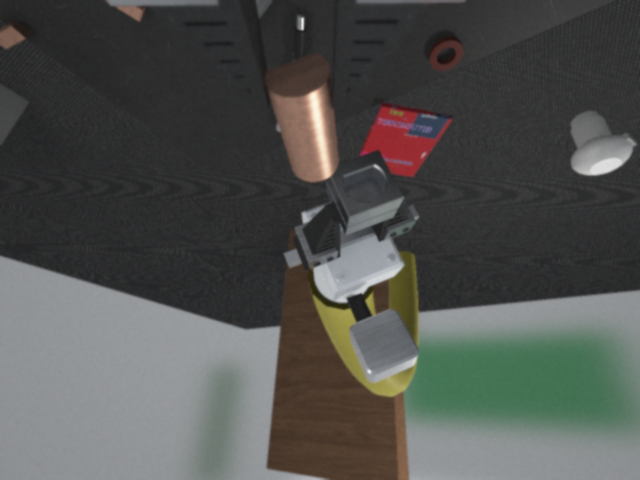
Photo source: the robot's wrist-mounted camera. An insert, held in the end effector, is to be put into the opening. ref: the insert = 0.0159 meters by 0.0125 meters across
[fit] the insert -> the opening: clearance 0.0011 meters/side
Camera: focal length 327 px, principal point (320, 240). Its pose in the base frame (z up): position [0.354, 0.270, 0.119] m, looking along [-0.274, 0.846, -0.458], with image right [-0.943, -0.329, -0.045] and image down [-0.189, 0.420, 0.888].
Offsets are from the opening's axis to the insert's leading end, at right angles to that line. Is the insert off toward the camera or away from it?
toward
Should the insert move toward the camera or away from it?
away
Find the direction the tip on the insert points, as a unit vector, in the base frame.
[-0.43, 0.90, -0.06]
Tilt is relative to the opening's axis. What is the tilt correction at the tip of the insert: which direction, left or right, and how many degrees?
Left, 6.8°
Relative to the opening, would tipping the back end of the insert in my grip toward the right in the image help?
Yes
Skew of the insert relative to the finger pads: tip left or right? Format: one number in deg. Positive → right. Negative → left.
6.1
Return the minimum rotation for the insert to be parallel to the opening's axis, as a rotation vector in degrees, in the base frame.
[-5, -3, -6]
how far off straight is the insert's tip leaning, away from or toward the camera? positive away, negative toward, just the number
-5.0°
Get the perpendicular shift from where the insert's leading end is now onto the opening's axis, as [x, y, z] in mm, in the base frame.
[-18.7, -8.0, -9.2]
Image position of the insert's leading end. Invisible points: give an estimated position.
(314, 162)
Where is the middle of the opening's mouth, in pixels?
(364, 181)
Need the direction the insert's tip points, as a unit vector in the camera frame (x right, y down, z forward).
[0.11, 0.41, 0.91]
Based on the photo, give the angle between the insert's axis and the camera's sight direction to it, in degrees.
38.3°
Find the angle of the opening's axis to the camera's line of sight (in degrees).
29.3°
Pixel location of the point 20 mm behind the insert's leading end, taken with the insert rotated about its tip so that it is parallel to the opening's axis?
(313, 122)
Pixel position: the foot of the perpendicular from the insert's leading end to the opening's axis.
(375, 140)
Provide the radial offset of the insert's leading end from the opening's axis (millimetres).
22.3 mm
